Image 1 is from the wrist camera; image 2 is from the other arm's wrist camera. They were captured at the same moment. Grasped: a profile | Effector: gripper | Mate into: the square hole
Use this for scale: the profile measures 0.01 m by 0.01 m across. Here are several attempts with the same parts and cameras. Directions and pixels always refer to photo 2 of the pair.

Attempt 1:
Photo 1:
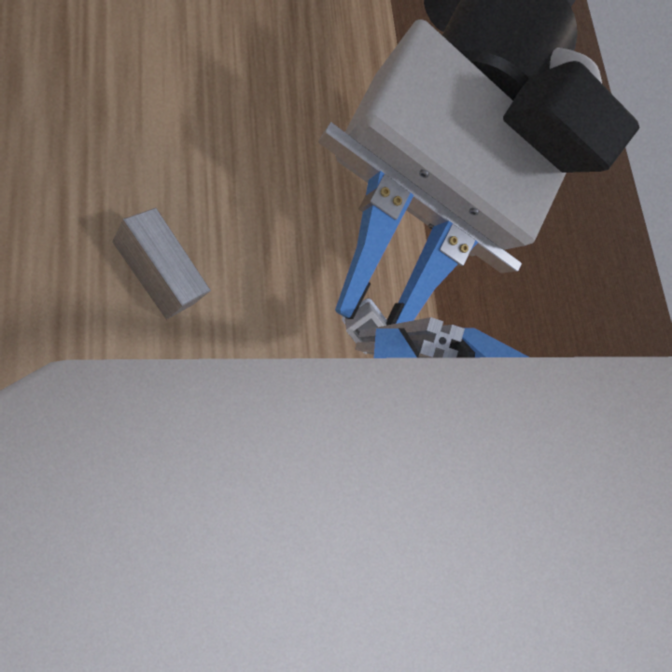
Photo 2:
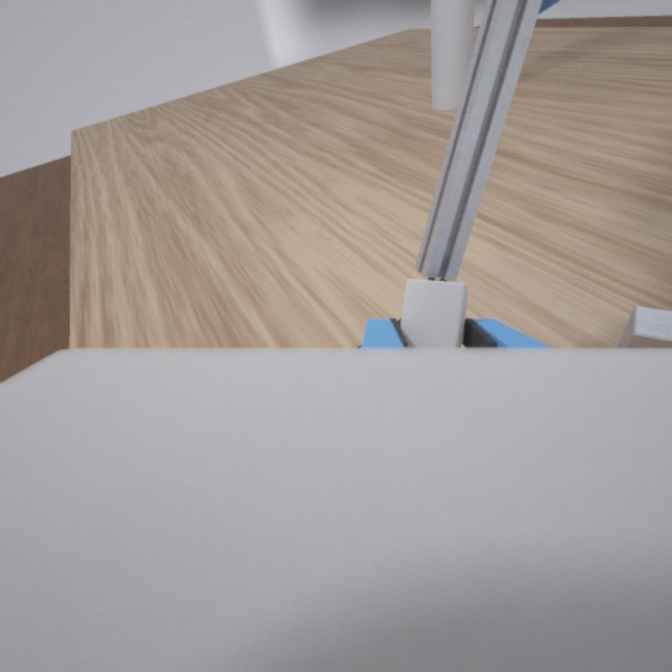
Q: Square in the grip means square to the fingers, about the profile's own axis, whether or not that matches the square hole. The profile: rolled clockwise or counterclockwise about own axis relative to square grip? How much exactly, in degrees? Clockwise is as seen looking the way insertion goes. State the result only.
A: 18° clockwise
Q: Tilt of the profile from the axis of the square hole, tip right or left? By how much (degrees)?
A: 8° left
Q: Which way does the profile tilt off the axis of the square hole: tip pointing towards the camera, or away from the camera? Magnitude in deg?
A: 19° away
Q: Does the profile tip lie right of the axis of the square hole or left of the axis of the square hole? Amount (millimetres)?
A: 2 mm left
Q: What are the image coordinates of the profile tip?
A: [434, 275]

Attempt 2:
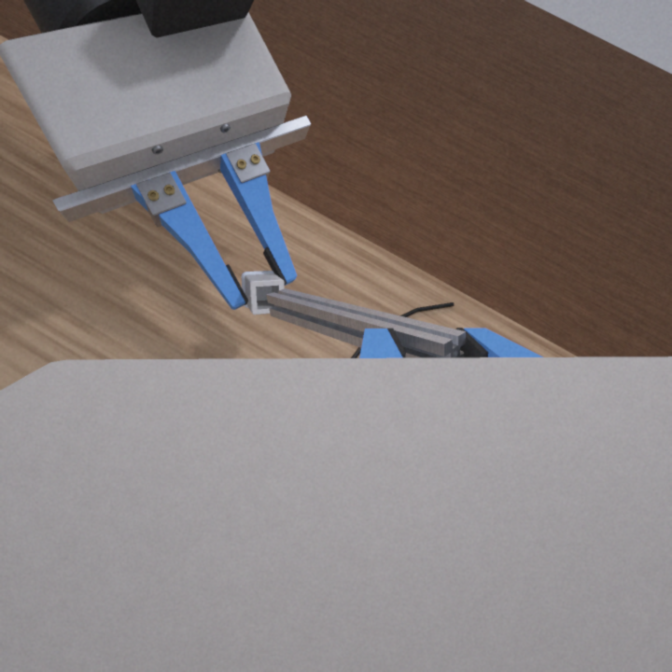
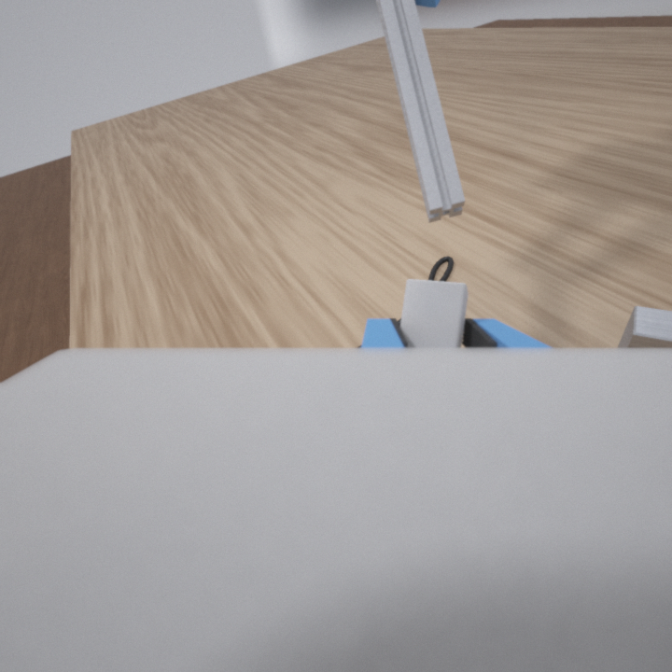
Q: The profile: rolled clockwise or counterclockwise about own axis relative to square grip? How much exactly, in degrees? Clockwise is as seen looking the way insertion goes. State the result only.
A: 9° counterclockwise
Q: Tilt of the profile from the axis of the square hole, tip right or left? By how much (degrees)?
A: 20° right
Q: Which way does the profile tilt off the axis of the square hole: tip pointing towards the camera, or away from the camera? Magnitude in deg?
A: 2° towards
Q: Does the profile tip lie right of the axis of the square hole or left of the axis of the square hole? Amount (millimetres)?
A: 1 mm left
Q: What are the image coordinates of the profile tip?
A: [446, 212]

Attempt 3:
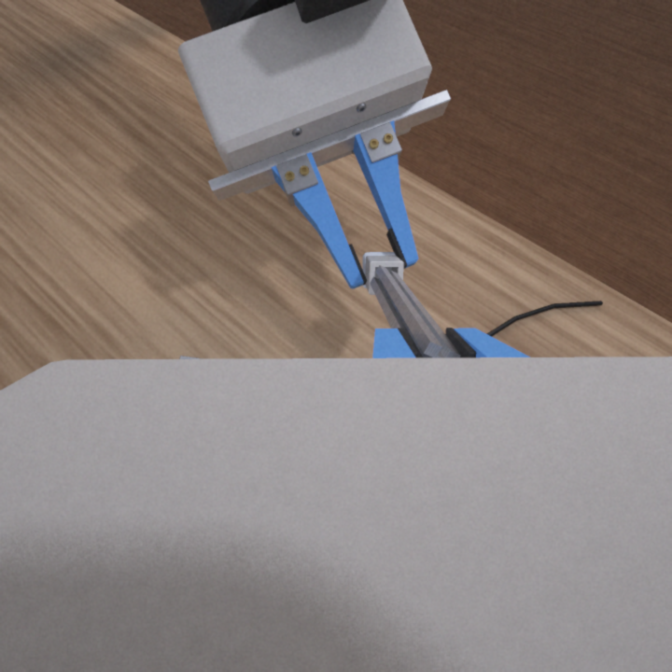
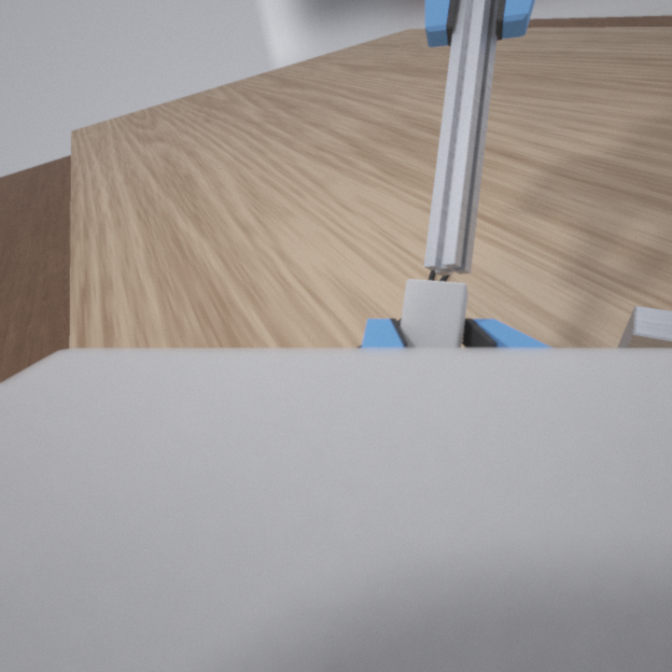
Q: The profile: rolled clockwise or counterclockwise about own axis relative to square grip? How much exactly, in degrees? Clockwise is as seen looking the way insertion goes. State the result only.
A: 26° clockwise
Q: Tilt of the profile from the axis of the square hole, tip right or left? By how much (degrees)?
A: 1° right
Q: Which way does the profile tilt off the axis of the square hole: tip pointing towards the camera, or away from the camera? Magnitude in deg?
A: 4° towards
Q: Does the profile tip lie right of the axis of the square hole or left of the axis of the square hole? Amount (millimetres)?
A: 2 mm right
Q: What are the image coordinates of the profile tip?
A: [447, 270]

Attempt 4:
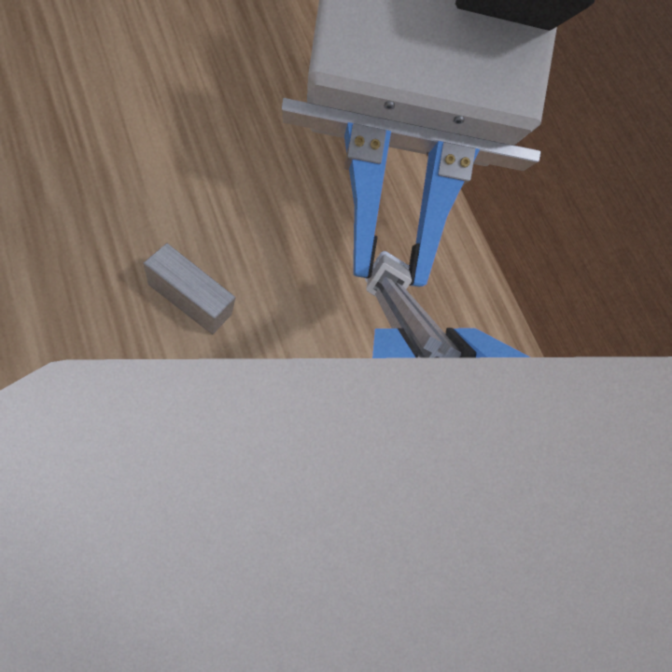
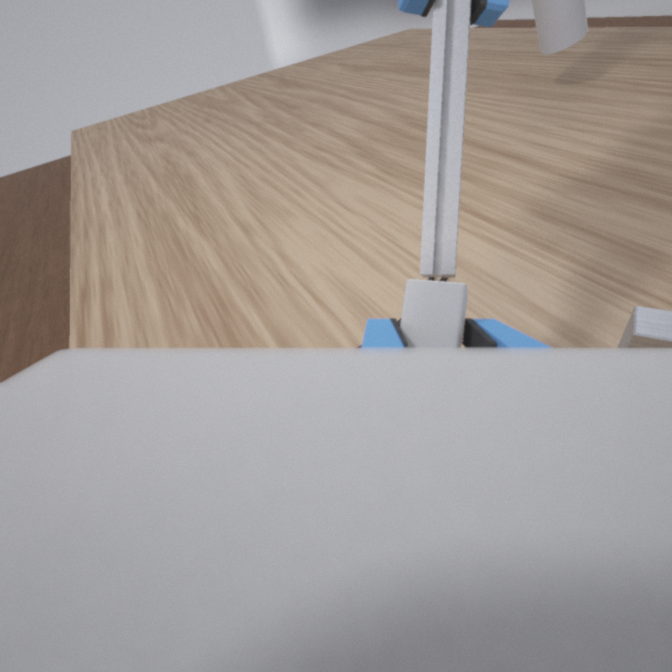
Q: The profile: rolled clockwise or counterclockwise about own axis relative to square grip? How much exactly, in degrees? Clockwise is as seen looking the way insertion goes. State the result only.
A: 28° clockwise
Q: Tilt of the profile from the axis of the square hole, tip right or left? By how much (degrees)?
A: 5° right
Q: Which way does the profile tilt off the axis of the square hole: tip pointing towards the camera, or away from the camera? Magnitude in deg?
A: 7° away
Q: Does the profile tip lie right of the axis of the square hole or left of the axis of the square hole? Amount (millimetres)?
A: 1 mm left
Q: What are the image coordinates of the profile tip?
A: [438, 275]

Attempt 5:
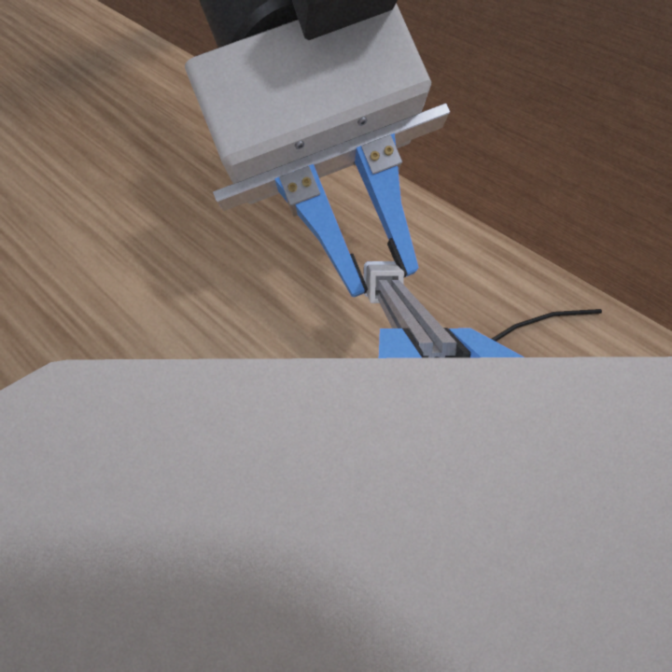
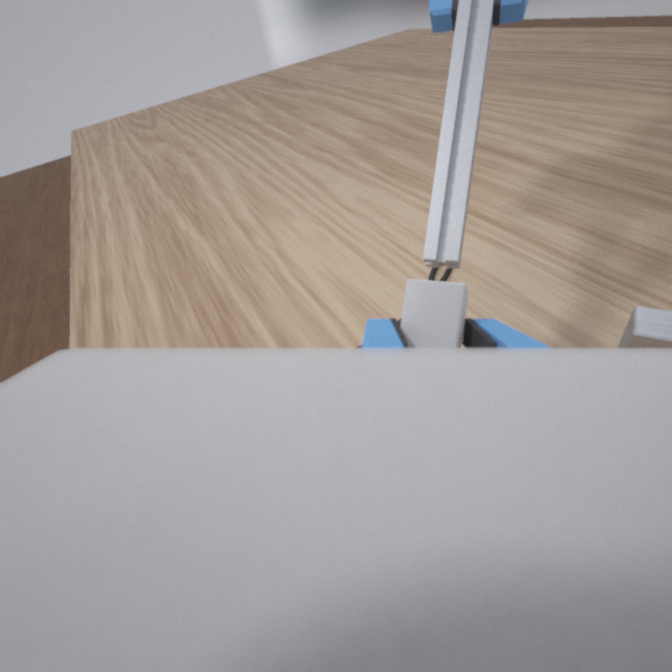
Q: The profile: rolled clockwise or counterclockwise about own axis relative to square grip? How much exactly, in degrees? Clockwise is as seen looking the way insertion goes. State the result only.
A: 0°
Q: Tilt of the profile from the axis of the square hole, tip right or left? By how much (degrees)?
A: 0°
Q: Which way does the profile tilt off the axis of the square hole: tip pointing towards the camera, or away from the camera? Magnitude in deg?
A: 0°
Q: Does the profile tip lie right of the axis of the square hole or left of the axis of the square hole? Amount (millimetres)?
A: 0 mm
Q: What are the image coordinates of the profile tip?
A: [441, 264]

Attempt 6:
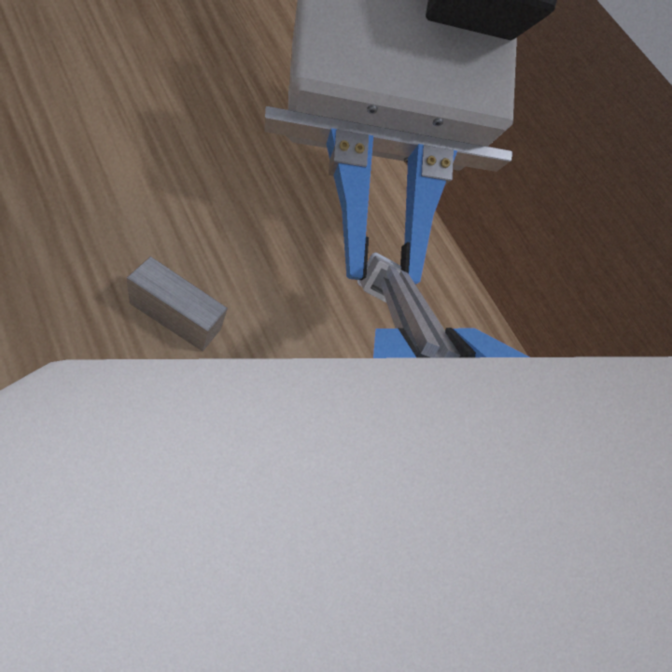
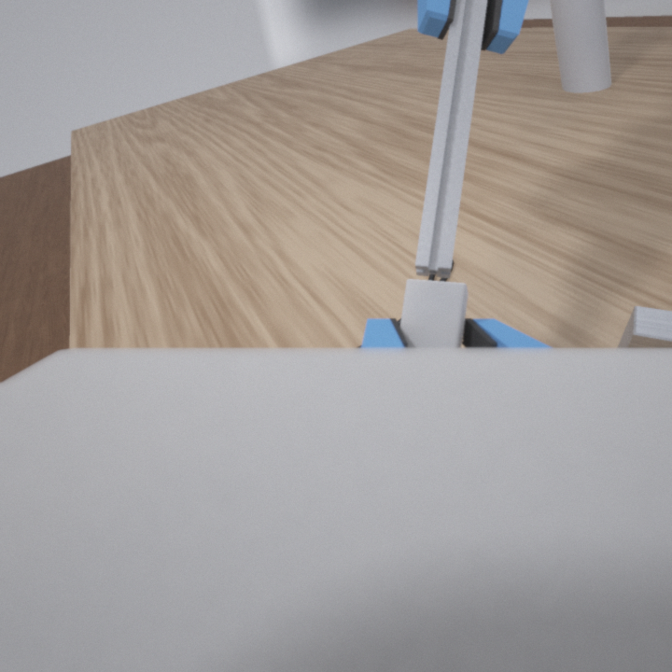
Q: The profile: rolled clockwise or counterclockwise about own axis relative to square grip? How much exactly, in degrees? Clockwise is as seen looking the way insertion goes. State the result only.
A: 22° clockwise
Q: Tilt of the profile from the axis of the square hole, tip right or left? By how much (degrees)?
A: 0°
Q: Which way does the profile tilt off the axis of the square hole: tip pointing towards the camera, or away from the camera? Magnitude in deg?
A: 4° towards
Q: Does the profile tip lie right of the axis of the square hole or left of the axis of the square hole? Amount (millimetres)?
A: 2 mm left
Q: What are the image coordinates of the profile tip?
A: [433, 272]
